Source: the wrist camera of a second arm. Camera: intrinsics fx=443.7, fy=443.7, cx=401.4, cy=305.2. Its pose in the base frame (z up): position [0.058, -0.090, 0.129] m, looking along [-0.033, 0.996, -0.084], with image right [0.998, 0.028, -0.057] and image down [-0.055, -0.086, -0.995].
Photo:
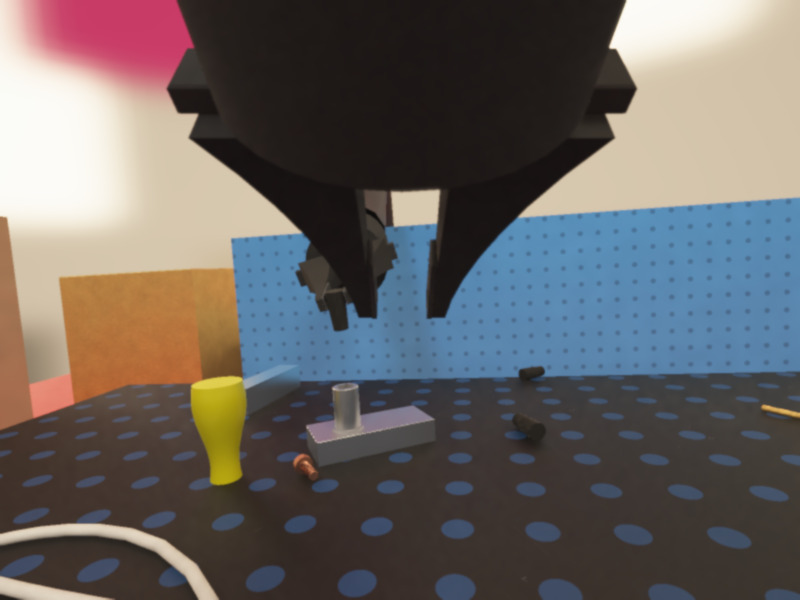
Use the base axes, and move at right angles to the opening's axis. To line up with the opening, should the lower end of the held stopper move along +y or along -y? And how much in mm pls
Can't tell exactly from this view: probably between 7.0 mm -y and 3.0 mm +y. A closer look or another angle would help.
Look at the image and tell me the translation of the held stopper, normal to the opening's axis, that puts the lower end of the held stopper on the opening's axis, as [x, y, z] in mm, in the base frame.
[0.0, 0.1, 0.0]
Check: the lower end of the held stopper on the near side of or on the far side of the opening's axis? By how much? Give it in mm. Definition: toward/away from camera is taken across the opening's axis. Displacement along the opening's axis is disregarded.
Can't tell exactly from this view: probably between 8.0 mm to the near side and 4.0 mm to the far side. I'd look again from closer, or from another side.
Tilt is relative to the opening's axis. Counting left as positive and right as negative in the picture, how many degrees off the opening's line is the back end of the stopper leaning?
5.7°
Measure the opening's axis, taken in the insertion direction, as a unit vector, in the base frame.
[0.00, 0.00, -1.00]
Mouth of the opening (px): [345, 386]
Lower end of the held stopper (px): [341, 329]
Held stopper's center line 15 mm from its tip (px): [337, 308]
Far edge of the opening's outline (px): [345, 384]
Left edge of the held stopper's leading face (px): [333, 330]
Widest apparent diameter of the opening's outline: 18 px
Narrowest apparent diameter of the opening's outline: 5 px
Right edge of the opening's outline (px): [354, 385]
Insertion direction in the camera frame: [0.06, 0.99, 0.08]
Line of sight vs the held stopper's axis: 75.0°
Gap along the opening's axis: 41.2 mm
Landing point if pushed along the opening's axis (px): [345, 386]
